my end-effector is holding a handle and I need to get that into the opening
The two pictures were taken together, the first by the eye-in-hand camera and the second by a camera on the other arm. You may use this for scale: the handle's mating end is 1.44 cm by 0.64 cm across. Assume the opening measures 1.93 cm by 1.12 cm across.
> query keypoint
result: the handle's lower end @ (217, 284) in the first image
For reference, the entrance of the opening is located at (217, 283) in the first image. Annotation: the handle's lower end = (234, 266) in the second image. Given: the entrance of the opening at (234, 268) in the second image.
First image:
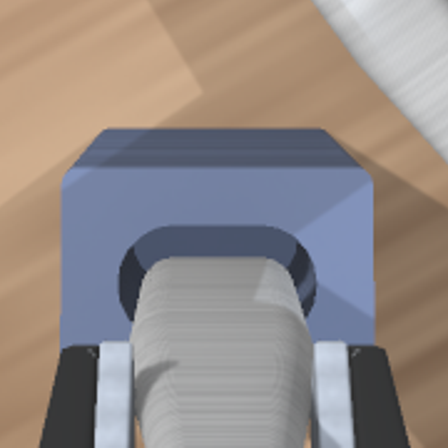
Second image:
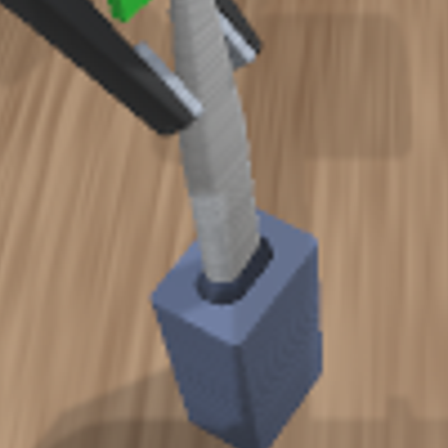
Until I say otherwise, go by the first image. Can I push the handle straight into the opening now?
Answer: Yes. It's lined up and straight, so guide it straight in.
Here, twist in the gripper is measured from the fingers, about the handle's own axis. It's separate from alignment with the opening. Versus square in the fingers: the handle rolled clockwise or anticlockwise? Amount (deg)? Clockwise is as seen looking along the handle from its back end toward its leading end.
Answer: 0.0°
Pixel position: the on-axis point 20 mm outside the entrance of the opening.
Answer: (219, 320)
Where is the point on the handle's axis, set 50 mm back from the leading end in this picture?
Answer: (222, 400)
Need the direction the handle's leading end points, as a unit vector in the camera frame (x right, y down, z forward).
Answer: [0.00, 0.09, 1.00]
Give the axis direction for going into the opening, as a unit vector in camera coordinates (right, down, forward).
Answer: [0.00, 0.09, 1.00]
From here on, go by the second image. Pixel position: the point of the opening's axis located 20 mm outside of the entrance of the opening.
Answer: (224, 207)
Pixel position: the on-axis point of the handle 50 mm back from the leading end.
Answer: (206, 93)
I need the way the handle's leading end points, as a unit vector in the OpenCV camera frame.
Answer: [0.00, 0.43, 0.90]
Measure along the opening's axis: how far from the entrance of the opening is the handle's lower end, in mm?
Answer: 0.6 mm
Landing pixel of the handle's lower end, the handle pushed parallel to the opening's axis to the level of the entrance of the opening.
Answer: (234, 268)
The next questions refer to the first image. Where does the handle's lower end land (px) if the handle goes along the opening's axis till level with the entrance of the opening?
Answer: (217, 283)
